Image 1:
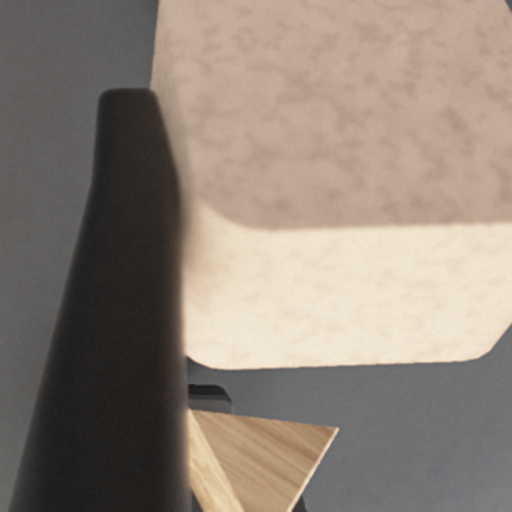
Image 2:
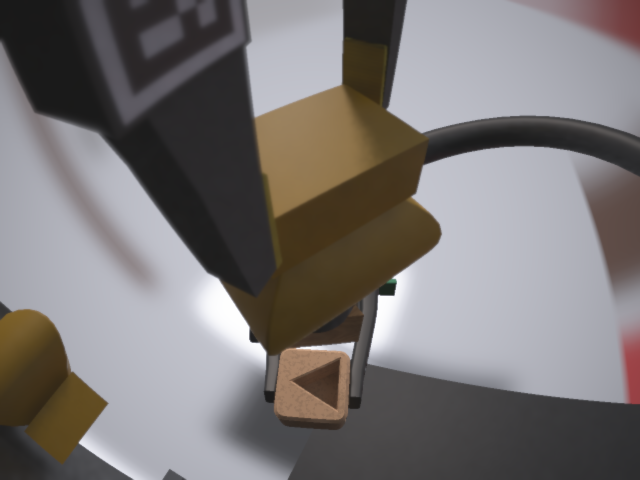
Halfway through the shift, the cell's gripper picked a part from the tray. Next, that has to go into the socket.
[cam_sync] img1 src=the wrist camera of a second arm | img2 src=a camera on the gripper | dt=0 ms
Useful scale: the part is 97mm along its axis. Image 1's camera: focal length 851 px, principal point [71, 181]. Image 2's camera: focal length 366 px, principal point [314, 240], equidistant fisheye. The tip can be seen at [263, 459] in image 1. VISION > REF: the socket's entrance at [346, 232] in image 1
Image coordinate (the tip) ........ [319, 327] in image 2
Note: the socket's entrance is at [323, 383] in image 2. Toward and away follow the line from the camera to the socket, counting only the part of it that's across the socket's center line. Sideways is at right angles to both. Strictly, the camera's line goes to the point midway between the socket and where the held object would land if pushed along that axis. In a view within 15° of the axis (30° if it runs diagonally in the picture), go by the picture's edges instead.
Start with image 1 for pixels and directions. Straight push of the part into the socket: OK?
No. Twist the part 40 degrees clockwise, as seen from its back end. Move the part 0.23 cm left and 0.70 cm to the far side. Then slide it straight in.
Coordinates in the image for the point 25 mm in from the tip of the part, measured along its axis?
[243, 503]
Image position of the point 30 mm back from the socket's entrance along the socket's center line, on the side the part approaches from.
[301, 338]
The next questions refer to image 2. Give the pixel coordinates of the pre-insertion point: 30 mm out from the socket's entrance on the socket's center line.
[322, 367]
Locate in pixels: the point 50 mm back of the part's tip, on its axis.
[316, 261]
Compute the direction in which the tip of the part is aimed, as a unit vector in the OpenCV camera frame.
[0.03, 0.61, 0.80]
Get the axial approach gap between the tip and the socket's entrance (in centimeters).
6.46 cm
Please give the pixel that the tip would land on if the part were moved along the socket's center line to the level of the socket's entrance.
[320, 371]
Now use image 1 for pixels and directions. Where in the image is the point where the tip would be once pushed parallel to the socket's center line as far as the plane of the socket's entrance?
[346, 275]
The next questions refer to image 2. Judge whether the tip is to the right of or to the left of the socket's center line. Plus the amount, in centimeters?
Left, 0.10 cm
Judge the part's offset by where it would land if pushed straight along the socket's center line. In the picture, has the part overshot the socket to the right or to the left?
It has overshot to the left.
